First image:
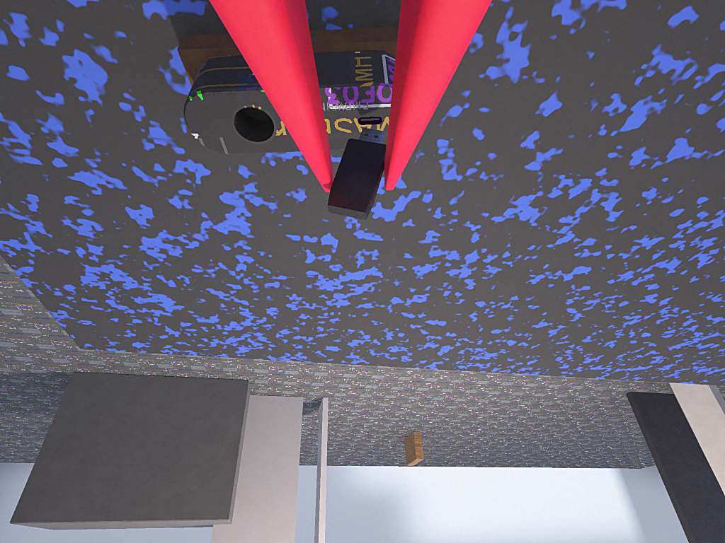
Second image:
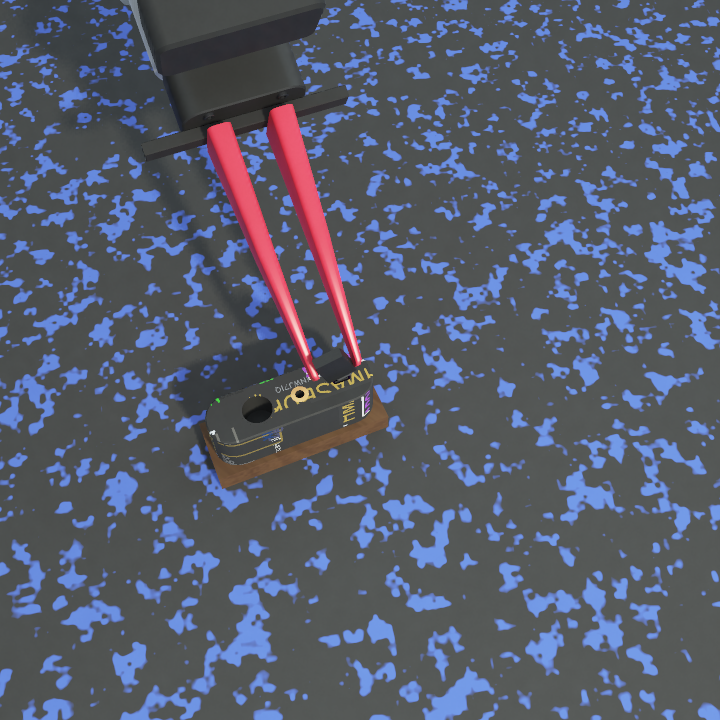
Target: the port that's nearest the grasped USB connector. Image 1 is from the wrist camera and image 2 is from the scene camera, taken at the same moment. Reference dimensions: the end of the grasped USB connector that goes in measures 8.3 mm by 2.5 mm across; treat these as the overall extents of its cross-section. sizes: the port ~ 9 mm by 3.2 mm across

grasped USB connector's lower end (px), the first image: (373, 131)
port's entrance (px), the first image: (370, 120)
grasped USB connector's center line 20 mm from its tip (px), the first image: (359, 175)
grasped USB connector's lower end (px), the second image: (344, 375)
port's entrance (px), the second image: (341, 379)
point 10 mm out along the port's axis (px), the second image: (340, 368)
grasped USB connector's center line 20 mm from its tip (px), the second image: (334, 366)
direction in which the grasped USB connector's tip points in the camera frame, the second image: [0.20, 0.23, 0.95]
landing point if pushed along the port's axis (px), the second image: (344, 380)
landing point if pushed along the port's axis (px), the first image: (373, 123)

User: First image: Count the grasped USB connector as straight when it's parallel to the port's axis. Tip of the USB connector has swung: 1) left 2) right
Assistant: 2

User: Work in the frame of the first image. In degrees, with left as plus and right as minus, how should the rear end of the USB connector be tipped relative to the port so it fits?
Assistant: -17°

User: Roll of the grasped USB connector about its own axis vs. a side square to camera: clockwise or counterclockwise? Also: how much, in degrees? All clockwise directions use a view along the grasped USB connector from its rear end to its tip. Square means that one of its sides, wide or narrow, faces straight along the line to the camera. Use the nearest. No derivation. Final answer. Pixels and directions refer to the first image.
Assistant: 14° counterclockwise

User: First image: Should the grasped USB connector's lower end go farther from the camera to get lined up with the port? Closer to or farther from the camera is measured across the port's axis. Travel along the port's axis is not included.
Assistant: no

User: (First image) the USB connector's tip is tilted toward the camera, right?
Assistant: yes

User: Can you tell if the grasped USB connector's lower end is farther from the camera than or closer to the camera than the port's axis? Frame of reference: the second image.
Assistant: closer

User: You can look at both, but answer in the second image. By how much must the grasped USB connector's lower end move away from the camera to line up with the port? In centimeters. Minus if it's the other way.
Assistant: 0.08
